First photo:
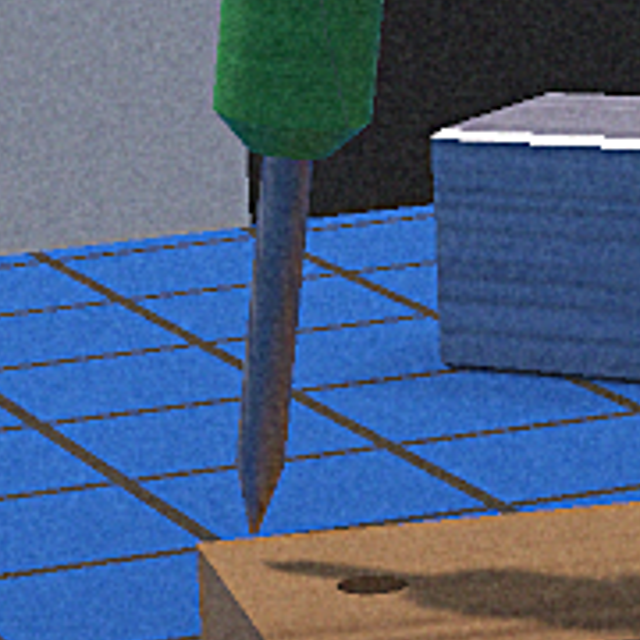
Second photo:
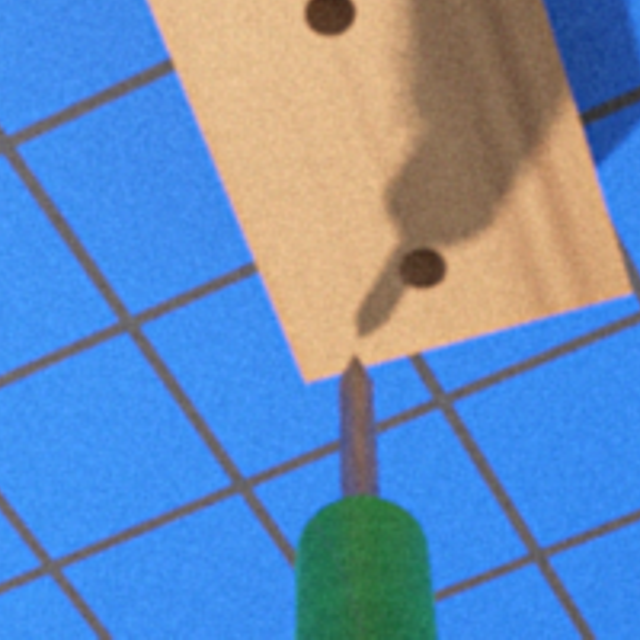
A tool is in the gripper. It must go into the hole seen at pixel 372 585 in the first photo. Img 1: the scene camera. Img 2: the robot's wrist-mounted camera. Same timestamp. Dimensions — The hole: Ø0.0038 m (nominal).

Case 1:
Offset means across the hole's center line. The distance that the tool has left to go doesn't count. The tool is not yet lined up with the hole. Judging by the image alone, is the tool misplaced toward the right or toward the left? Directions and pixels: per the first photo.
Toward the left
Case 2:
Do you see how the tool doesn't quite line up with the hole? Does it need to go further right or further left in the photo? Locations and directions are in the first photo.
It needs to go further right.
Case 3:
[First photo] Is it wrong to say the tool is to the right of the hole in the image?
Yes
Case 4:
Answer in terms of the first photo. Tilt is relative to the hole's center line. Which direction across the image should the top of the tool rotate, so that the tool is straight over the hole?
Left
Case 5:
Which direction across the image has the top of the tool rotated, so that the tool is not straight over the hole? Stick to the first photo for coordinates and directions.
Right
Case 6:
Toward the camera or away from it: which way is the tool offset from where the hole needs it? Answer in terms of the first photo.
Away
